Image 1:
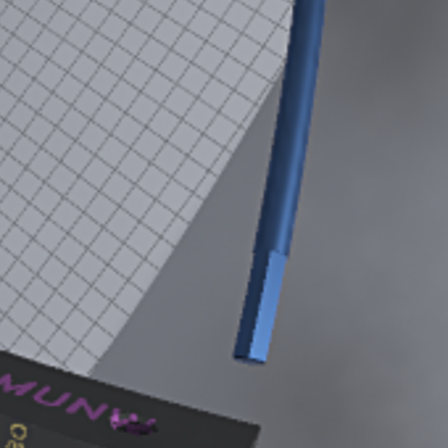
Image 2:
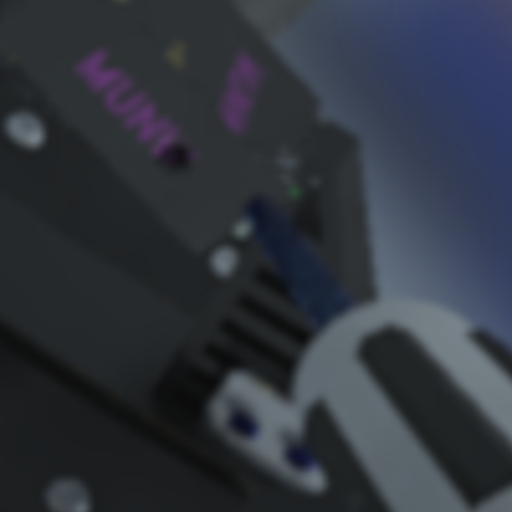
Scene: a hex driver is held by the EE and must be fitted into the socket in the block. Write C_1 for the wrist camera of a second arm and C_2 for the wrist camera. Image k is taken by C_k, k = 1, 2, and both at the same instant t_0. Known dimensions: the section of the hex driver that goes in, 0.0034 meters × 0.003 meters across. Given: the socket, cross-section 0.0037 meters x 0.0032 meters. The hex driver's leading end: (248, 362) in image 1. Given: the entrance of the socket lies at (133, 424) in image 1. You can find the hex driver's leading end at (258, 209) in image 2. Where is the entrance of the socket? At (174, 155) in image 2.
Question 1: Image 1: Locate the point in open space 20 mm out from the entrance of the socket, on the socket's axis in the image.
(183, 201)
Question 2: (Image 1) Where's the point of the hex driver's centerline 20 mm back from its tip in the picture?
(288, 154)
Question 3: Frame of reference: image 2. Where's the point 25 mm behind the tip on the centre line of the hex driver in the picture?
(299, 265)
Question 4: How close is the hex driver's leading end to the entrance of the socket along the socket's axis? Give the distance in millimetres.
6.0 mm
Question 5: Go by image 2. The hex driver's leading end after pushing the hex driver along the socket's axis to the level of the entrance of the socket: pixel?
(269, 178)
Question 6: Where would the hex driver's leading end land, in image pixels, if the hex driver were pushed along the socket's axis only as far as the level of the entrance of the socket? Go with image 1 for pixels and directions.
(231, 422)
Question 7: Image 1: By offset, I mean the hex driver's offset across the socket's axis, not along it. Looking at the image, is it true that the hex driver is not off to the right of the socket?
No
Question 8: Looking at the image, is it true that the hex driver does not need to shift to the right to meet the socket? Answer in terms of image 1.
Yes
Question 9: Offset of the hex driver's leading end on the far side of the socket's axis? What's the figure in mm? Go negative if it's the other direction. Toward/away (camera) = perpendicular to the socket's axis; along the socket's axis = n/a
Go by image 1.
5.0
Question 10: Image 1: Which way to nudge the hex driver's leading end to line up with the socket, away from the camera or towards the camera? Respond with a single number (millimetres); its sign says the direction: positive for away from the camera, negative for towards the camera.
-5.0
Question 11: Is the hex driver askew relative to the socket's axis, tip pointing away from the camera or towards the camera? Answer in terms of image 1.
Towards
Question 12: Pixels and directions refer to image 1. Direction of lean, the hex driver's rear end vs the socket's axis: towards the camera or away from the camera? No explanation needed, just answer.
Away
